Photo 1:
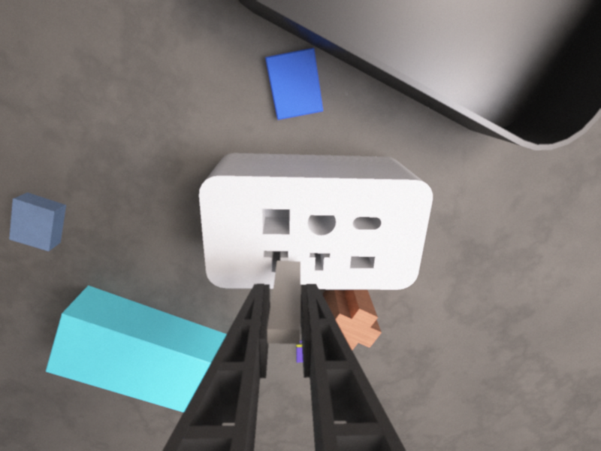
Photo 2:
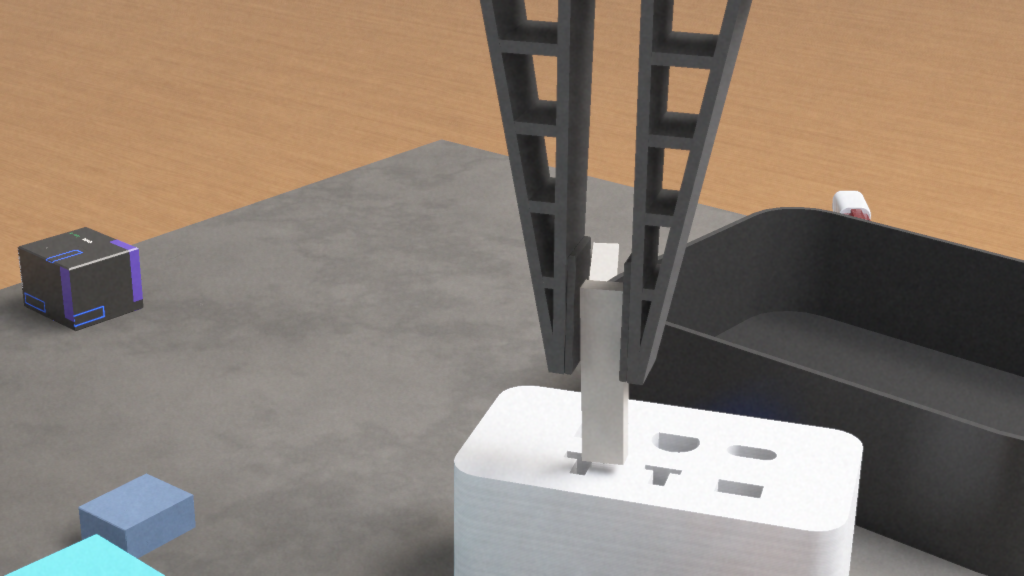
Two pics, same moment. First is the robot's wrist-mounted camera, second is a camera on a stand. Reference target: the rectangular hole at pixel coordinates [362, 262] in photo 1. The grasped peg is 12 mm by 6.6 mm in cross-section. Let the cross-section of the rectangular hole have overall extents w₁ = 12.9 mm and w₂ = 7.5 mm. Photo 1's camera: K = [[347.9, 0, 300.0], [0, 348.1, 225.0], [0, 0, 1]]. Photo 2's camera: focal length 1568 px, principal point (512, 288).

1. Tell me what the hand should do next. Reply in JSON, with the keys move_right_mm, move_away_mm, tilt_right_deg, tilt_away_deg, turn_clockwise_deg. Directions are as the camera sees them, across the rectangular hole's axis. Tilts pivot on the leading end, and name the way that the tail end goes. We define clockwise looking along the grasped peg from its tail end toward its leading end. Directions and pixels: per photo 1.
{"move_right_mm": 37.3, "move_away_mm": 8.2, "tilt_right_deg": 2, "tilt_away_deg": 1, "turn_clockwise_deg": 1}
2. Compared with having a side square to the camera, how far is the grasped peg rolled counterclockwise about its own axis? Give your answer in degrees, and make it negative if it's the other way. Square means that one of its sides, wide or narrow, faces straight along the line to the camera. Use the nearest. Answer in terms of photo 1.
3
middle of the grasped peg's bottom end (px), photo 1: (289, 266)
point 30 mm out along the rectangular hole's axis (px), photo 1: (376, 296)
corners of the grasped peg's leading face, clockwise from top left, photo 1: (277, 260), (301, 261), (300, 272), (277, 272)
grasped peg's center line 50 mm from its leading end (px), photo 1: (284, 332)
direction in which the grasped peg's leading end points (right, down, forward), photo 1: [0.01, -0.38, 0.92]
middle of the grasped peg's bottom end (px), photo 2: (605, 457)
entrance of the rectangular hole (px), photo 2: (739, 488)
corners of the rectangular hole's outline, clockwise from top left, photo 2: (718, 478), (764, 486), (760, 498), (713, 491)
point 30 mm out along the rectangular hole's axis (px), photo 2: (746, 391)
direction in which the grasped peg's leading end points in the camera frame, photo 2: [0.03, 0.93, 0.35]
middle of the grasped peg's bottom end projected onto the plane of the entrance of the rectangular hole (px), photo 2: (604, 469)
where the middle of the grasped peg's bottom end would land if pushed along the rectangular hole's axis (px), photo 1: (288, 263)
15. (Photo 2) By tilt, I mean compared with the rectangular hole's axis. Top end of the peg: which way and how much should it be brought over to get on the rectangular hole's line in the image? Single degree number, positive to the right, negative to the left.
2°
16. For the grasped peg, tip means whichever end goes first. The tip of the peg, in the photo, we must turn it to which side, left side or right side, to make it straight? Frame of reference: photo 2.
left
